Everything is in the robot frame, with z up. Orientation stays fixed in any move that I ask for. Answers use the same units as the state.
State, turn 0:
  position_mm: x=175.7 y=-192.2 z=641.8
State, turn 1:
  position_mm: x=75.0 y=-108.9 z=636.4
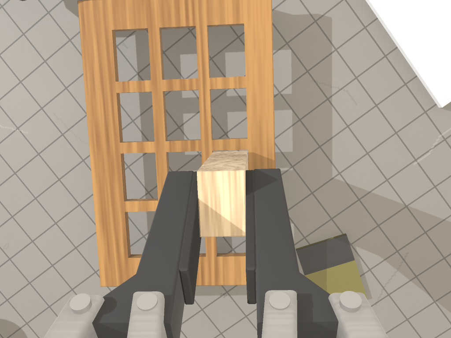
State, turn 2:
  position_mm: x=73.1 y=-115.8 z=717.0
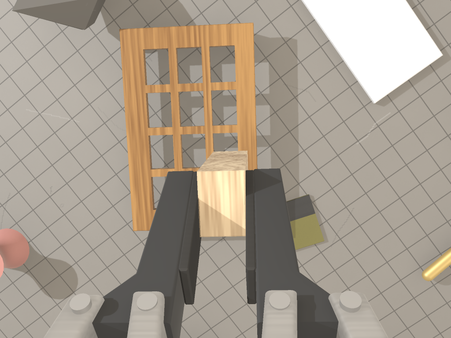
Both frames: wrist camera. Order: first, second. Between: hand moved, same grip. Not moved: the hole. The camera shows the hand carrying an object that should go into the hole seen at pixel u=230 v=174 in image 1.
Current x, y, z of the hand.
x=73.1 y=-115.8 z=717.0

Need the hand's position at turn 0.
x=175.7 y=-192.2 z=641.8
